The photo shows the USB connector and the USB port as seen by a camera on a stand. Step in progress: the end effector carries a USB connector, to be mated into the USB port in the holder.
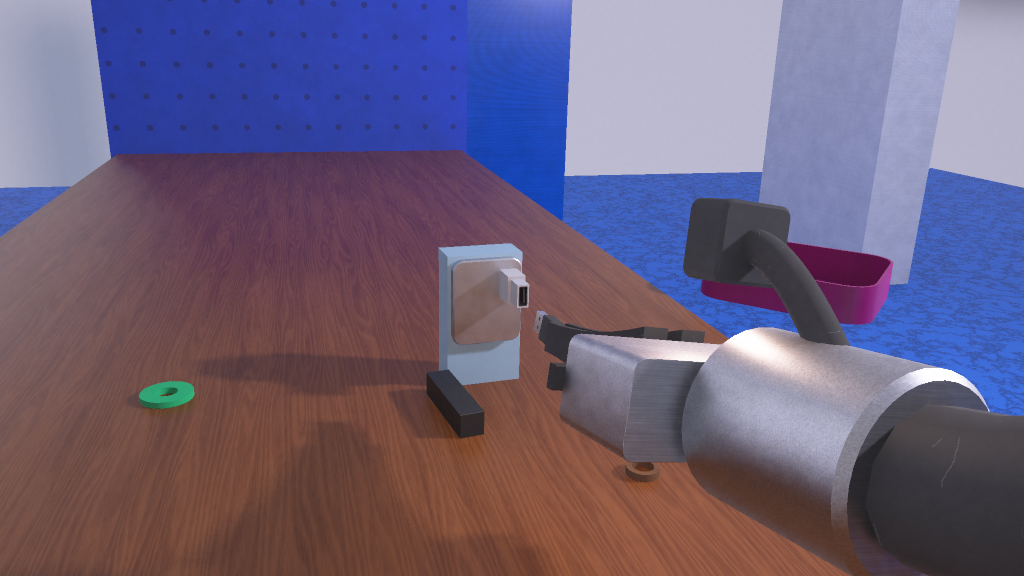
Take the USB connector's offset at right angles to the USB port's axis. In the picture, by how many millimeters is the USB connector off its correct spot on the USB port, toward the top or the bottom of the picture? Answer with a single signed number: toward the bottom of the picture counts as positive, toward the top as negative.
+3.0 mm
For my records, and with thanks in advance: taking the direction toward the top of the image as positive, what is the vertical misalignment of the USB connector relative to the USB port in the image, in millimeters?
-3.0 mm
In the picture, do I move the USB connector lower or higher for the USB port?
Move it higher in the picture.
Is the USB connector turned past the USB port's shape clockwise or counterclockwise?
clockwise
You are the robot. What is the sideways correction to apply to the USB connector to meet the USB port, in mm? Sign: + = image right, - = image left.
+3.3 mm
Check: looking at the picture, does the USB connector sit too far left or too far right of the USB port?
Too far left
